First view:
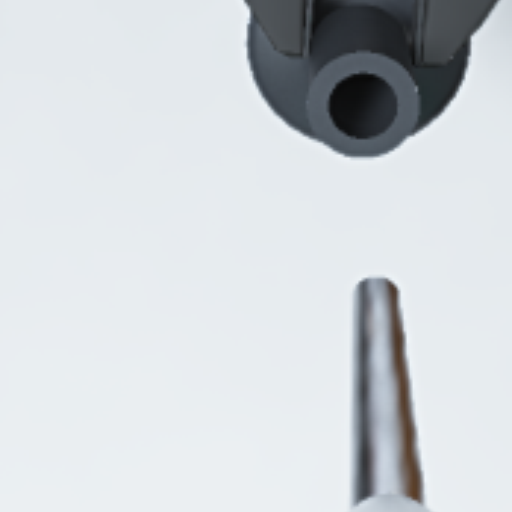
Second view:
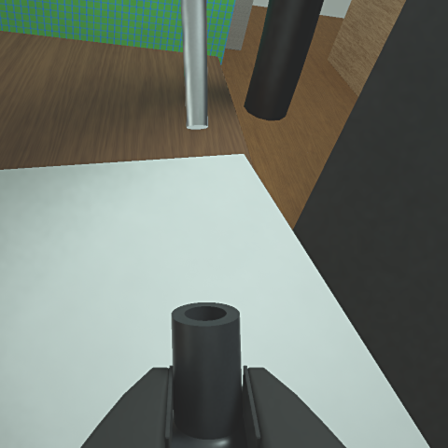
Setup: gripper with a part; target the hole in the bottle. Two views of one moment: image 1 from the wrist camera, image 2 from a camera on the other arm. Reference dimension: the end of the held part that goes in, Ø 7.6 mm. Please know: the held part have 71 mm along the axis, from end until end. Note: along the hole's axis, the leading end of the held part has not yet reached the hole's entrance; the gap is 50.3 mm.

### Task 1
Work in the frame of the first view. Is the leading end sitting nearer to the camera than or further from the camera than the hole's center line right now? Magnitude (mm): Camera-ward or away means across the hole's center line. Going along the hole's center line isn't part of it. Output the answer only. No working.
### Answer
5.5 mm further

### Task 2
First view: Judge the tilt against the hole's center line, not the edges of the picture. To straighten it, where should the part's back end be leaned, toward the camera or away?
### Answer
It should be leaned toward the camera.

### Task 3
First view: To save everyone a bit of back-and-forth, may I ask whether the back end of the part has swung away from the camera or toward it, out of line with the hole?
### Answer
Away
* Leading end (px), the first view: x=376, y=298
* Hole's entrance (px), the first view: x=363, y=106
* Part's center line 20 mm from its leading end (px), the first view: x=381, y=404
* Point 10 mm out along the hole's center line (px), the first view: x=364, y=129
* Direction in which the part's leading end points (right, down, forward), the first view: [0.00, -0.30, 0.95]
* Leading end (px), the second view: x=197, y=127
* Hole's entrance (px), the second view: x=205, y=313
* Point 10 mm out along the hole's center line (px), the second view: x=204, y=275
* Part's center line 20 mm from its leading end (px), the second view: x=195, y=58
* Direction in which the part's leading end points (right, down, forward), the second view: [0.03, 1.00, -0.07]
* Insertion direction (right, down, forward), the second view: [0.03, 1.00, -0.02]
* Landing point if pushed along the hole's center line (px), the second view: x=201, y=306
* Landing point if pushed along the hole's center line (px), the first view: x=365, y=138
